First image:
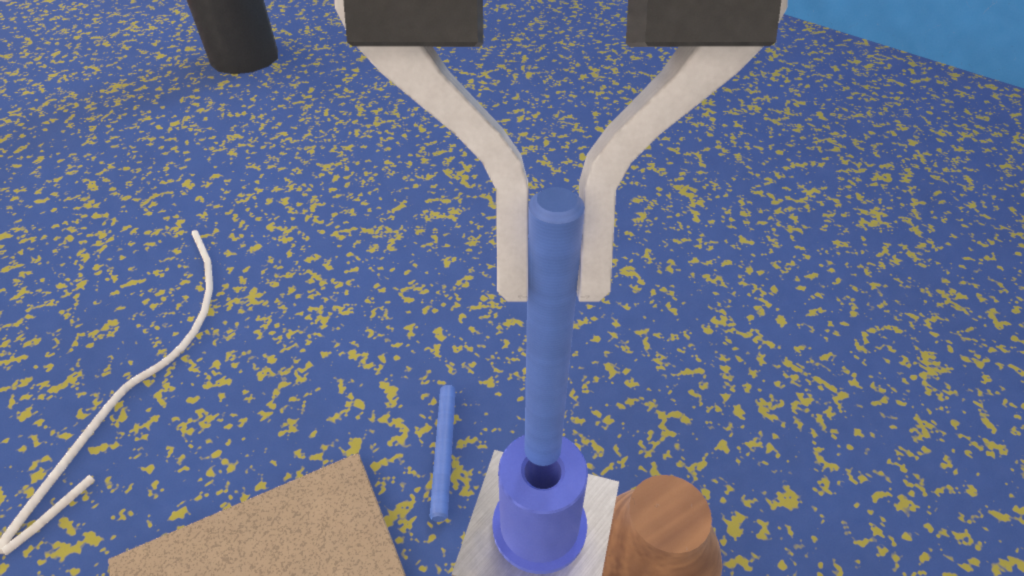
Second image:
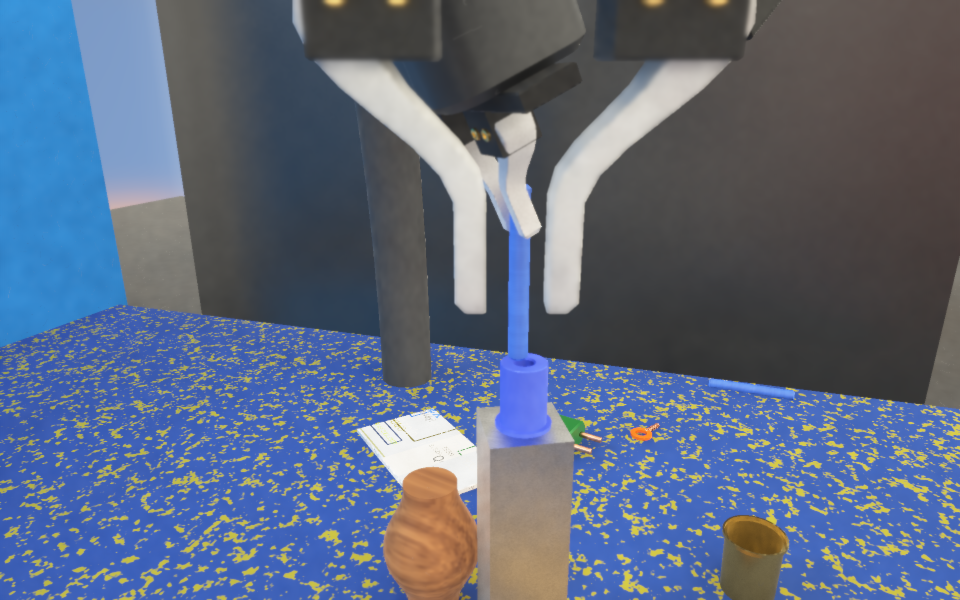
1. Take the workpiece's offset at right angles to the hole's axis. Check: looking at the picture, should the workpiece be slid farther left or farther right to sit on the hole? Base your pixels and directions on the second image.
Farther right
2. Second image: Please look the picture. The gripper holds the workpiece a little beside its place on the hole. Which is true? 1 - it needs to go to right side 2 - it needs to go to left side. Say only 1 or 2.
1
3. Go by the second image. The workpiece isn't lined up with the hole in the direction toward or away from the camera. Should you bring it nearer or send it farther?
Farther
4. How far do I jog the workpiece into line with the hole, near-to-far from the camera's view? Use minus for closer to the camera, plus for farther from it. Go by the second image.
+2 mm
